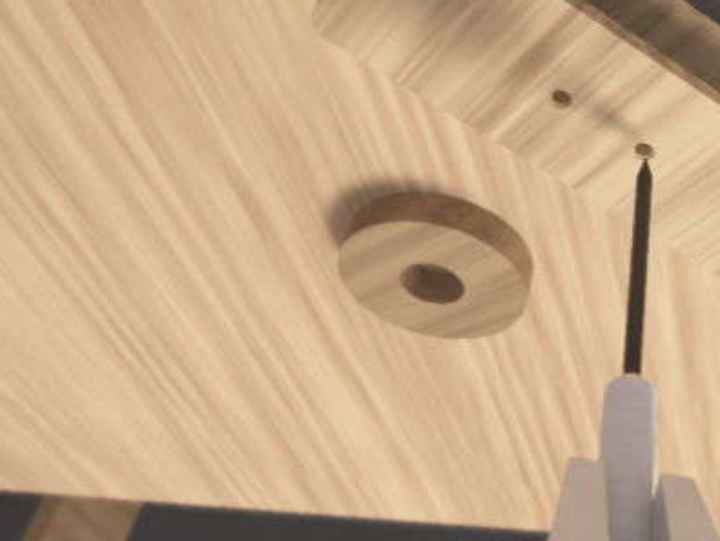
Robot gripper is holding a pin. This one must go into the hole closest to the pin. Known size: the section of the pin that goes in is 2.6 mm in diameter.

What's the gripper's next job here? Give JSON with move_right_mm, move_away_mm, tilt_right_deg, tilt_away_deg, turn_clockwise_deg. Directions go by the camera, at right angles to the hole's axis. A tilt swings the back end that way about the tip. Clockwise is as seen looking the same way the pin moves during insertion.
{"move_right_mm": -0.6, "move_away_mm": 2.0, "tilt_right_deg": -3, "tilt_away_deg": 0, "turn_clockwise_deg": 0}
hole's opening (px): [642, 151]
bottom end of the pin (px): [645, 159]
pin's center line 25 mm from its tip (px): [637, 288]
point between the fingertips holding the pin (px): [619, 514]
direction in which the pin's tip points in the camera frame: [0.10, -0.72, 0.69]
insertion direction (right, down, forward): [0.15, -0.71, 0.69]
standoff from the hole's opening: 3.4 mm
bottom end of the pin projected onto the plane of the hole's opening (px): [647, 144]
